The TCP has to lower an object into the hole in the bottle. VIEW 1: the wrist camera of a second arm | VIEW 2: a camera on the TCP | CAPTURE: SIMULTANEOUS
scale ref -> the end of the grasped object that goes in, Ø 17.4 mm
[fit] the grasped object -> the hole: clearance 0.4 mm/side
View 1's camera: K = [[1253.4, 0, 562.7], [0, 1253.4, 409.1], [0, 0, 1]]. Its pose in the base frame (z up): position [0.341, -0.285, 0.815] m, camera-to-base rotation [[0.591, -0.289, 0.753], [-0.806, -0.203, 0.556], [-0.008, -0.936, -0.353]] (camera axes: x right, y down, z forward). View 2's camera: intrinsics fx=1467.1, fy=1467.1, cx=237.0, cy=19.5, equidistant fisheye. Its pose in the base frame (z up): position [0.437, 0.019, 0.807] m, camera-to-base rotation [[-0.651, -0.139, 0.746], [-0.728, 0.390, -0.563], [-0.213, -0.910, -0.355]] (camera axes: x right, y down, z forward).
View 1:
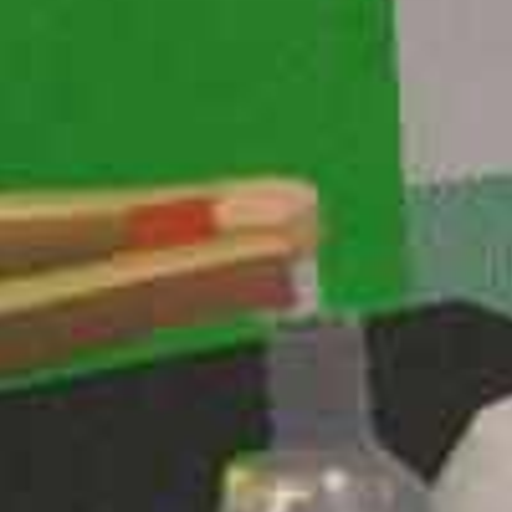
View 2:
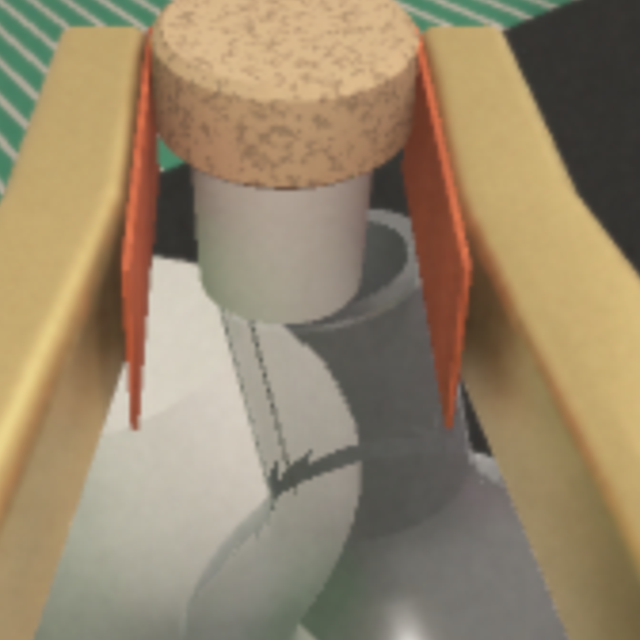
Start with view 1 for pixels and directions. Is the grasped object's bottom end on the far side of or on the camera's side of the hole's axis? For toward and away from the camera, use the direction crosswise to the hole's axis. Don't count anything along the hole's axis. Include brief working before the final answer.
View 1: lower end at [289, 305], hole at [313, 321]
View 2: lower end at [280, 273], hole at [323, 264]
Let g be the gap along the axis, d the offset away from view 1's camera, and s the offset to the right in view 1
s ≈ -5.5 mm
In view 1 it looks 4.3 mm out along the axis: 0.96 g + 0.28 d = 4.3
In view 2 it looks -4.4 mm across the axis (right is positive): -1.0 d + 0.05 s = -4.4
Solving: g = 3.3 mm, d = 4.1 mm
Answer: far side
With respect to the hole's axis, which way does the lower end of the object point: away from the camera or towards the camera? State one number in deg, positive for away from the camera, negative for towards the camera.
12
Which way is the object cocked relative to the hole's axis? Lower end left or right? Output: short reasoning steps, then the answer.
Lower end at [289, 305]
20 mm back along its center line: [272, 231]
If it were straight, that would be at [281, 224]
The difference has a component of 10.1 px left
At about 4.32 px/mm, that's 10.1 / 4.32 = 2.3 mm
Its top leans asin(2.3 / 20) = 7° that way, so its lower end points right
Answer: right
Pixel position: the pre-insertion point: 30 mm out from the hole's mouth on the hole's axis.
[303, 198]
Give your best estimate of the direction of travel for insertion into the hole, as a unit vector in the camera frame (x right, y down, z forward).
[0.01, 0.94, 0.35]
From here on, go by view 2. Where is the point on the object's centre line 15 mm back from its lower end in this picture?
[282, 148]
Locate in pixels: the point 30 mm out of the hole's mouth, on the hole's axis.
[264, 1]
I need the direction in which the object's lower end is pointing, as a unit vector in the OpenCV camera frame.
[0.00, 0.88, 0.47]
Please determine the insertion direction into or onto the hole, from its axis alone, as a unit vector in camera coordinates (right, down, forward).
[0.21, 0.91, 0.36]
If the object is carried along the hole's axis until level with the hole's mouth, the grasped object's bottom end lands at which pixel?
[286, 299]
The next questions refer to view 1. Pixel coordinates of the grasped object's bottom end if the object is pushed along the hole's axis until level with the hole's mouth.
[290, 318]
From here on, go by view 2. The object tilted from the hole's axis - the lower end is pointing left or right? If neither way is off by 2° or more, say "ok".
left
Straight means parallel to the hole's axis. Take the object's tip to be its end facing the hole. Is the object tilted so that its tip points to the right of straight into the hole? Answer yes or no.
no
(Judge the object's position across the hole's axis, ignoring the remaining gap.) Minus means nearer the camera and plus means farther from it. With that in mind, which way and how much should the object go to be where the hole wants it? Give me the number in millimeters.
+5.2 mm
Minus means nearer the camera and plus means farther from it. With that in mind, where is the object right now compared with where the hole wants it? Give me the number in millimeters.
-5.2 mm
